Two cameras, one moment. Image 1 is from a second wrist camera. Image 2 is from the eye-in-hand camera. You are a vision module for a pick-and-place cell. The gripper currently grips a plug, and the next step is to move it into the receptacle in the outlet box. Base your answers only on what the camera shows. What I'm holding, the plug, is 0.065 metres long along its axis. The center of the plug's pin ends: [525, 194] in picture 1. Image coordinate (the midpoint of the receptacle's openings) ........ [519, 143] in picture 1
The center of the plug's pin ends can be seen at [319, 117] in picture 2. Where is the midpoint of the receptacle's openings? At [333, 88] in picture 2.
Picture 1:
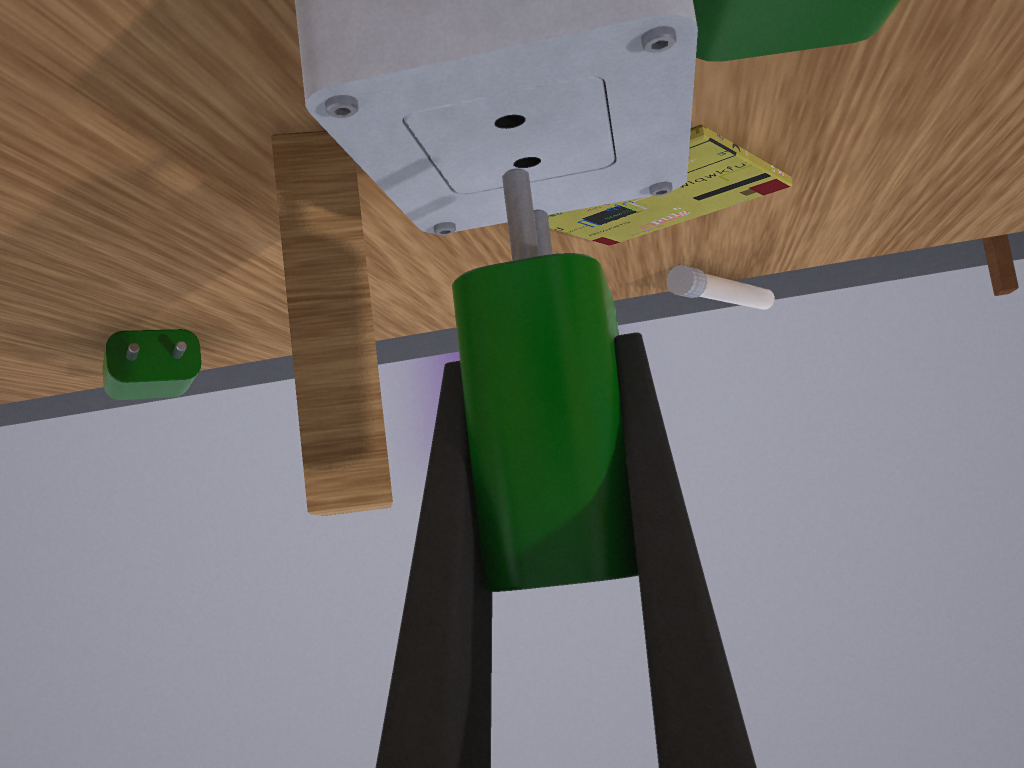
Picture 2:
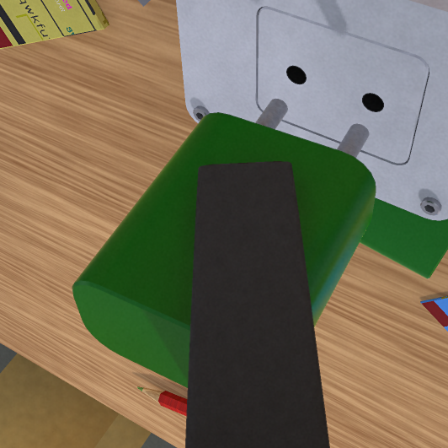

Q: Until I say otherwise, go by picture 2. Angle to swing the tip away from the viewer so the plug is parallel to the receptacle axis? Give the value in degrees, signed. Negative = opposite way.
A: -1
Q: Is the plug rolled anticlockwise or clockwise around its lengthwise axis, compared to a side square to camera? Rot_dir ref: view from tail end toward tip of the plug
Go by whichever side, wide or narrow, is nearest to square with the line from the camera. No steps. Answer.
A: anticlockwise
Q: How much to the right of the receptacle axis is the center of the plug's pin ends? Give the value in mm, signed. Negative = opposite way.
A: 1.2
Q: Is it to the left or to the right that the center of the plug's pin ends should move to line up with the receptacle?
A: left
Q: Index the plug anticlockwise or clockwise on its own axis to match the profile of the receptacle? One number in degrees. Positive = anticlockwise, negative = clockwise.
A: -2
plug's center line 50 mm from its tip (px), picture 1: [563, 484]
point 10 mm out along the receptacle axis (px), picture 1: [526, 198]
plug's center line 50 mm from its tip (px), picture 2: [208, 287]
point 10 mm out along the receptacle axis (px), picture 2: [313, 115]
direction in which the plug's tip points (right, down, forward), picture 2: [0.49, -0.70, 0.53]
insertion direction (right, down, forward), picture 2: [0.53, -0.68, 0.50]
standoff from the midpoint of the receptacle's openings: 9.8 mm
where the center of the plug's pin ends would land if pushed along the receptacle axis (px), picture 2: [339, 90]
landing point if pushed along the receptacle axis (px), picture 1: [518, 140]
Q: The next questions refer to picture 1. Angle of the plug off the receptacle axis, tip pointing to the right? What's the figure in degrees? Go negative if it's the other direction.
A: 1
